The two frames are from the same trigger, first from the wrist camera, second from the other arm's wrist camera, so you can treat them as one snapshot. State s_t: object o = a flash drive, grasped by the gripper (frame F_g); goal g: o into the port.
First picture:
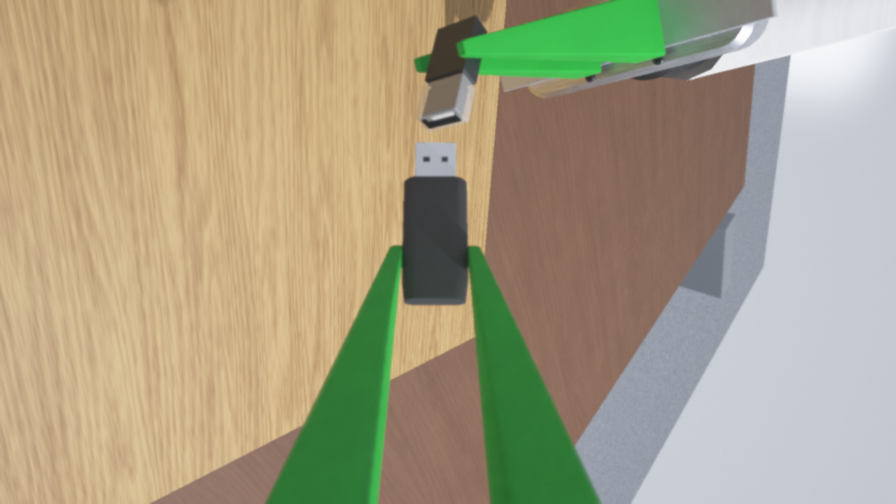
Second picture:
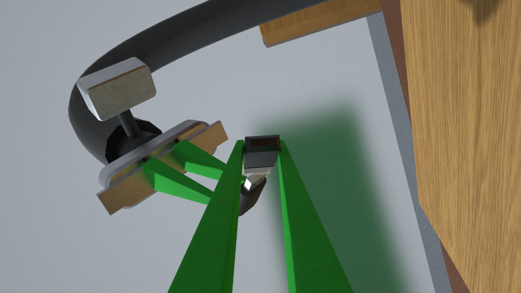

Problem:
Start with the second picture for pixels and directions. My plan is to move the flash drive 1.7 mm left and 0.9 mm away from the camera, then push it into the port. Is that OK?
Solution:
Not yet. Tilt the flash drive's back end 2° right and 12° away from the camera, pivoting on its tip. Twist it 35° counterclockwise, as seen from its back end. Then make that move, and push it straight in.
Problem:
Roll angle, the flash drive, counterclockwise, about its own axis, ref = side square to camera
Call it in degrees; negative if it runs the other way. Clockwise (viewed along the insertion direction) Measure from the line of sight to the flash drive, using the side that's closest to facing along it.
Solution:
+28
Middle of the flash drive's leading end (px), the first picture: [435, 145]
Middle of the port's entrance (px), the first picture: [441, 120]
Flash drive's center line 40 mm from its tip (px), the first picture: [435, 274]
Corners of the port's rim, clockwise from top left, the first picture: [420, 120], [453, 111], [462, 121], [429, 129]
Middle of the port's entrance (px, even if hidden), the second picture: [255, 168]
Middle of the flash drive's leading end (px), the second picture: [256, 174]
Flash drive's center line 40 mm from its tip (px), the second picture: [245, 201]
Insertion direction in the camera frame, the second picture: [0.10, -0.35, -0.93]
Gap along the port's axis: 7.8 mm
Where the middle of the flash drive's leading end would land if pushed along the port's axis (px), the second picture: [258, 170]
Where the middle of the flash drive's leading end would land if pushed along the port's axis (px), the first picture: [440, 124]
